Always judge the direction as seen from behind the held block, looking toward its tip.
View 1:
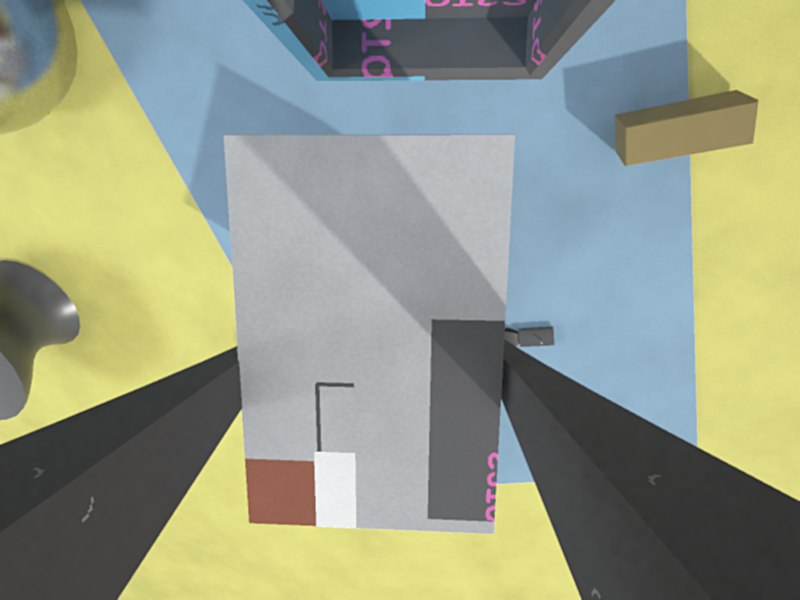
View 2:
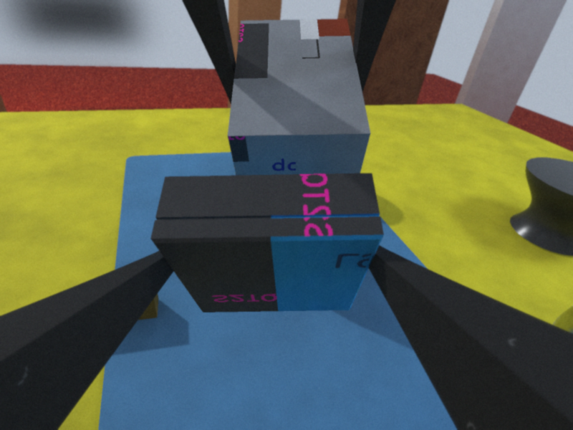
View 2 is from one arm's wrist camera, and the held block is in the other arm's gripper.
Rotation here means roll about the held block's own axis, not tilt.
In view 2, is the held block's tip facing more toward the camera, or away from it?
Toward
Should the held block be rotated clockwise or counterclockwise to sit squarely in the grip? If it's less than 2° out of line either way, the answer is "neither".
Clockwise
